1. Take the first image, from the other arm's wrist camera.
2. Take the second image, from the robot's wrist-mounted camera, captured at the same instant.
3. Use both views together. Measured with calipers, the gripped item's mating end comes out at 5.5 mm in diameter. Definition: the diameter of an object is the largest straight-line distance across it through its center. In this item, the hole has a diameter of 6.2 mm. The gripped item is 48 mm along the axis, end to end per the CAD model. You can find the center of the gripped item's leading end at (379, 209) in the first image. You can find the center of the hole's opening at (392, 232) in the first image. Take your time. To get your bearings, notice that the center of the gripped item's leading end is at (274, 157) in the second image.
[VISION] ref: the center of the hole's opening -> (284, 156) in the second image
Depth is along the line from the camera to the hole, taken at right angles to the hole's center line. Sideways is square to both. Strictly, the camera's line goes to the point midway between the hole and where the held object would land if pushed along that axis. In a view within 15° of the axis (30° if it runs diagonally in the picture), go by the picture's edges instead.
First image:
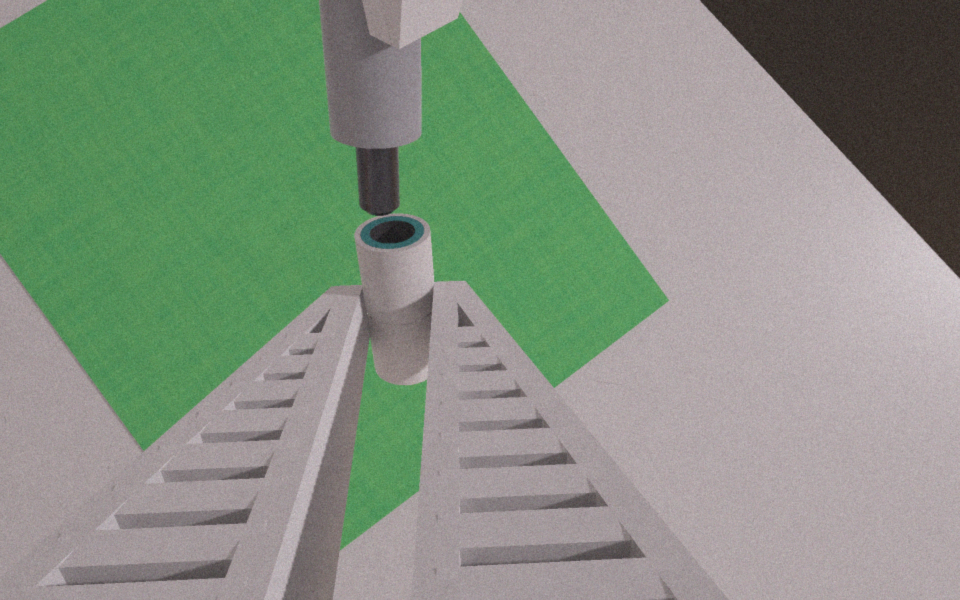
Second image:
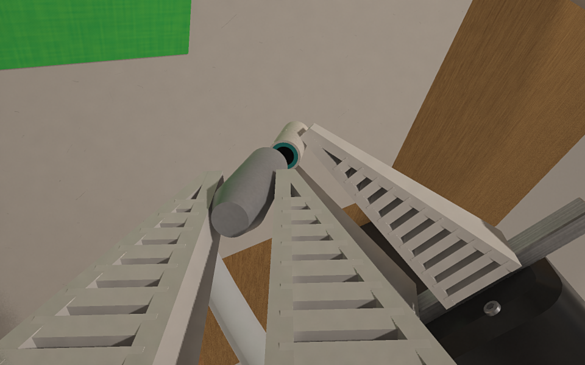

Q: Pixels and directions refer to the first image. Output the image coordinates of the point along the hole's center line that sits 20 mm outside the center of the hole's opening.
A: (375, 86)
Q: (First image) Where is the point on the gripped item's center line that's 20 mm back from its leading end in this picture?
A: (373, 58)
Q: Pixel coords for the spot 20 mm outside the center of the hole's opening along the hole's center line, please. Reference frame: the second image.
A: (270, 180)
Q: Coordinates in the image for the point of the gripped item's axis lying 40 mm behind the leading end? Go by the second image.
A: (240, 205)
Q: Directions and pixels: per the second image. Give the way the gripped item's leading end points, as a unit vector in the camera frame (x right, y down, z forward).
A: [0.14, -0.31, 0.94]
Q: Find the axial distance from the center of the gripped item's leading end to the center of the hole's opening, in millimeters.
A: 2 mm
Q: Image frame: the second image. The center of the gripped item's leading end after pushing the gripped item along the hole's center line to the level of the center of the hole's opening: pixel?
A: (275, 154)
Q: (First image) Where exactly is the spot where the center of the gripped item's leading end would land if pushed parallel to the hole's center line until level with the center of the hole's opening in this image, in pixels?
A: (381, 225)
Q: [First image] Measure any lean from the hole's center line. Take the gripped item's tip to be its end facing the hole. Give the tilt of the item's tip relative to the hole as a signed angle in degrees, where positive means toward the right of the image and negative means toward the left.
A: -4.1°
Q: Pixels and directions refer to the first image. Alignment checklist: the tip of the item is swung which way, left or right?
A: left
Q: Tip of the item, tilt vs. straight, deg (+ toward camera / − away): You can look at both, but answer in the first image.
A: 1.5°
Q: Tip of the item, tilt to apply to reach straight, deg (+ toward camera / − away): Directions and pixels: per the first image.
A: -1.5°
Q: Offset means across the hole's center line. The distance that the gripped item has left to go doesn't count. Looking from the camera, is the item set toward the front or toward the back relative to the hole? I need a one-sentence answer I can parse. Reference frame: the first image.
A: It is set toward the back.
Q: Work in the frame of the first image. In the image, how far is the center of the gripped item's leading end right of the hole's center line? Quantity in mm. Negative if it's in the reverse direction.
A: -1
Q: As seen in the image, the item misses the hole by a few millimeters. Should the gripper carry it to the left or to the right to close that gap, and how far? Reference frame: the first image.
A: To the right, 1 mm
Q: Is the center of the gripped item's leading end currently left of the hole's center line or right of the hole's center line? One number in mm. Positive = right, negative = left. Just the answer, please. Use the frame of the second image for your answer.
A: -2
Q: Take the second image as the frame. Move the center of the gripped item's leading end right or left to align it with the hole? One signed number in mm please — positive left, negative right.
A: -2
